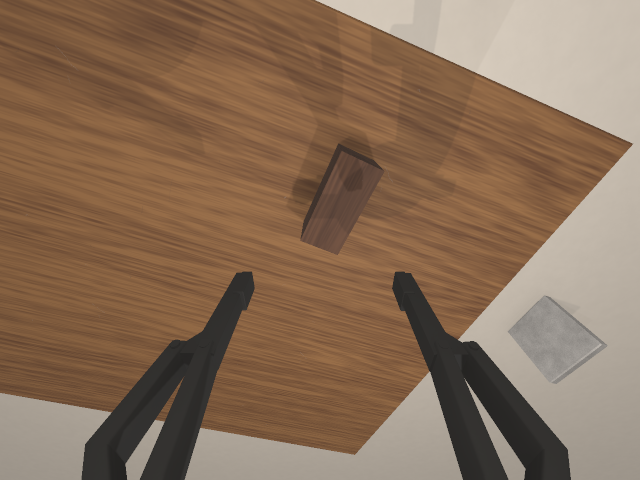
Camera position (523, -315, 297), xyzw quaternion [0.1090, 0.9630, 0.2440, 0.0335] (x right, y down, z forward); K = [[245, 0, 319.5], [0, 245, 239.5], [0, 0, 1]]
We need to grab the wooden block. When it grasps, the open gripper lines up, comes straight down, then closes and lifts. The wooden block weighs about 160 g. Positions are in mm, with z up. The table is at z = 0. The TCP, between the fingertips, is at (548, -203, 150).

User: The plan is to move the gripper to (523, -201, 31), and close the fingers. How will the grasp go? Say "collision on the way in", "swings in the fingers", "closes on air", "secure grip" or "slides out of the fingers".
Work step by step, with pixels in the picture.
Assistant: Open fingertips: (299, 214) and (389, 214)
Their height above the table: 31 mm
Way in: clear.
The fingers overlap it by 24 mm from their tips.
Width at the pads: 52 mm
Once gripped, the pads press on it about 15° from head-on.
Weight: about 160 g
Center of mass: (337, 199), 18 mm horizontally from the middle of where it's gripped
The pads can hold that.
Answer: secure grip

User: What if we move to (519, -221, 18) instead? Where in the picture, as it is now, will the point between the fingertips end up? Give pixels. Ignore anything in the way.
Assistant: (343, 194)

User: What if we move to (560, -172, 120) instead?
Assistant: (318, 288)
